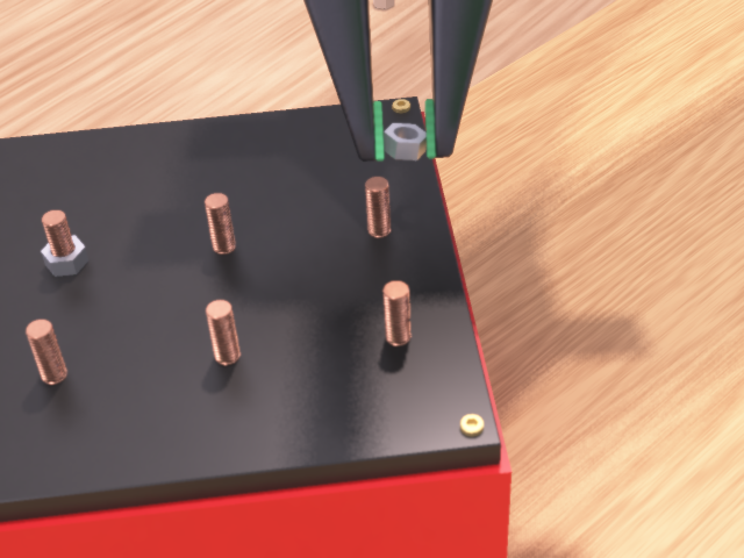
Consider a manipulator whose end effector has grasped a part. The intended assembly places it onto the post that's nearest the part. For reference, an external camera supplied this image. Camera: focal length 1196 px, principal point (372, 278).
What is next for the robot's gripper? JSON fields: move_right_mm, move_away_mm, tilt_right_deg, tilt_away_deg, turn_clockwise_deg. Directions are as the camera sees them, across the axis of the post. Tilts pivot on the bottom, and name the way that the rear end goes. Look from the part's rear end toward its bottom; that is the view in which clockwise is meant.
{"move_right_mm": -7.0, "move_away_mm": -4.0, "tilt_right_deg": -10, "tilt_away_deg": -8, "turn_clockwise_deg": 0}
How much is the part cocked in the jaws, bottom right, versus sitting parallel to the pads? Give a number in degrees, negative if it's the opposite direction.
-10
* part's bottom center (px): (403, 151)
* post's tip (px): (376, 183)
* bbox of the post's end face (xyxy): [365, 176, 388, 190]
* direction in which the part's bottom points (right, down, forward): [-0.12, 0.81, 0.58]
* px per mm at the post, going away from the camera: 2.5
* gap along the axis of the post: 6.8 mm
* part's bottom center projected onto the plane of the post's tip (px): (404, 172)
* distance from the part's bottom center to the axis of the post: 8.1 mm
